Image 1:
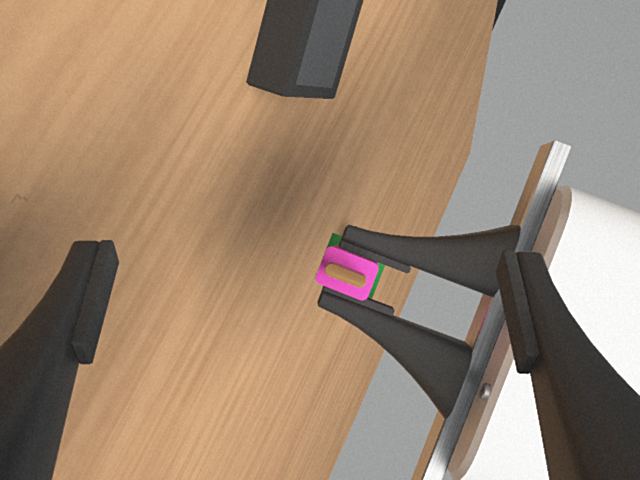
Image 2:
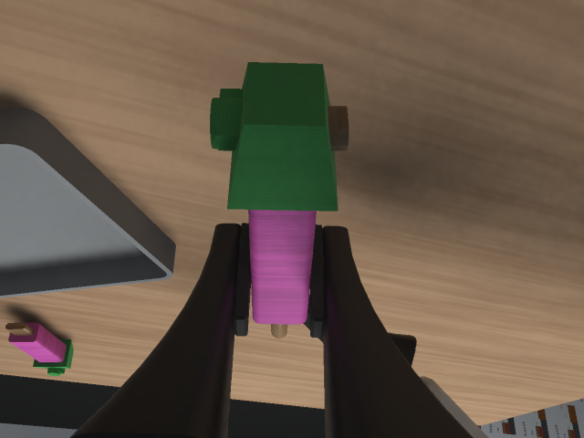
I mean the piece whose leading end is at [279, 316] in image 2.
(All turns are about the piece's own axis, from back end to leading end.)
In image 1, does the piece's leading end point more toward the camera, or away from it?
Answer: Toward
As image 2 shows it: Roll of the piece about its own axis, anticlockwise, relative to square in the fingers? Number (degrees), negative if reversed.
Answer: 1
